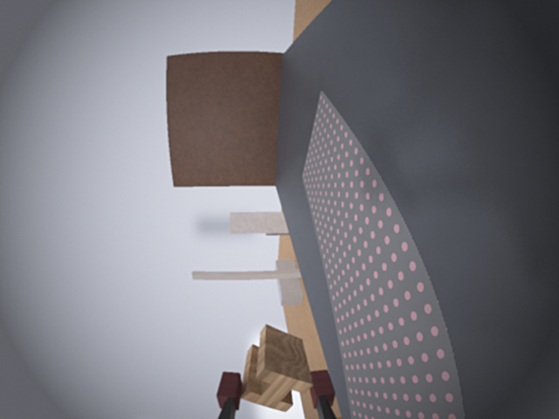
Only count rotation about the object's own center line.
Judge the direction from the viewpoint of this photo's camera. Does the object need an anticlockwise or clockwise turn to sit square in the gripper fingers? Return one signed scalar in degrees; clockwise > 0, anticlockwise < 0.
-30
